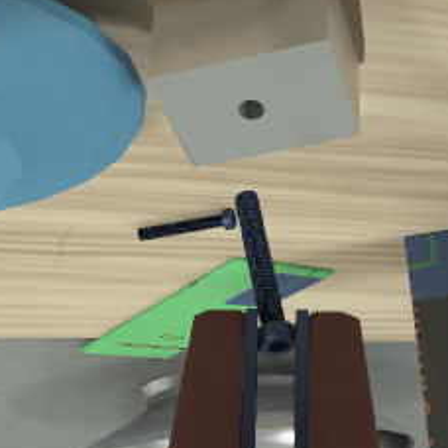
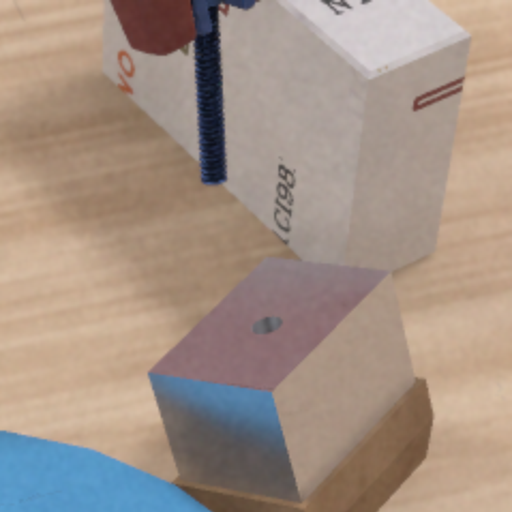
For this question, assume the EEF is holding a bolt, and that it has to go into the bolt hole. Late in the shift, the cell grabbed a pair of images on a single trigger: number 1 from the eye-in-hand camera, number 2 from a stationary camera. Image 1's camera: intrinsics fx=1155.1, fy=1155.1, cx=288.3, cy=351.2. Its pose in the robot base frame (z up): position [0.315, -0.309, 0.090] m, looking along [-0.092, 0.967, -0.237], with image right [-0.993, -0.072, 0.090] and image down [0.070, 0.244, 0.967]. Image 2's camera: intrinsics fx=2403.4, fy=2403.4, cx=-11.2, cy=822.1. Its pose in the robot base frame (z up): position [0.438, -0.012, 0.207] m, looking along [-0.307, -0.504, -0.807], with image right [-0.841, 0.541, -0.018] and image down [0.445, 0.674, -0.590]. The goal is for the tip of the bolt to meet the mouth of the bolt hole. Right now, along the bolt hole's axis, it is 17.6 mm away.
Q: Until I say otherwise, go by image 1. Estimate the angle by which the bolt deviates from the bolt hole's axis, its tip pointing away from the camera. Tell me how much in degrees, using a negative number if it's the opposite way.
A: -3
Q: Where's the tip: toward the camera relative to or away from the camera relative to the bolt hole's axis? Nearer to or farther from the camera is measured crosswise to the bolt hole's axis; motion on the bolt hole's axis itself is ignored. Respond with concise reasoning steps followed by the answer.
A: Image 1: tip at [245, 197], bolt hole at [251, 109]
Image 2: tip at [214, 180], bolt hole at [266, 325]
Let g be the gap along the axis, d the offset away from image 1's camera, and s the offset to the right in image 1
s ≈ -0.3 mm
In image 1 it looks 10.4 mm out along the axis: 0.7 g + 0.71 d = 10.4
In image 2 it looks 16.4 mm out along the axis: 0.87 g - 0.44 d + 0.23 s = 16.4
Solving: g = 17.6 mm, d = -2.7 mm
So: Toward
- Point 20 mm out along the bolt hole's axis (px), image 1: [246, 226]
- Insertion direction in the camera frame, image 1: [0.01, -0.83, 0.56]
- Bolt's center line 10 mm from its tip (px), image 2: [209, 90]
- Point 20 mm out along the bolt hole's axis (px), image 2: [224, 165]
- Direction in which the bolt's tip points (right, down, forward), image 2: [0.11, 0.79, 0.60]
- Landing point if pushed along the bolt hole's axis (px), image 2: [251, 319]
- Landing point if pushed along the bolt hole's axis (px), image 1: [250, 94]
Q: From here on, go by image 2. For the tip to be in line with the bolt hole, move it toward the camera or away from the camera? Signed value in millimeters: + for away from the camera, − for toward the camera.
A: -2.2
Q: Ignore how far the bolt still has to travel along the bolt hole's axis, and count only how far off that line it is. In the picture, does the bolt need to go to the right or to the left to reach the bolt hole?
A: It needs to go to the right.
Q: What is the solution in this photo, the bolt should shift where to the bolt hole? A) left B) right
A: B
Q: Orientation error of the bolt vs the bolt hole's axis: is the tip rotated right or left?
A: Left
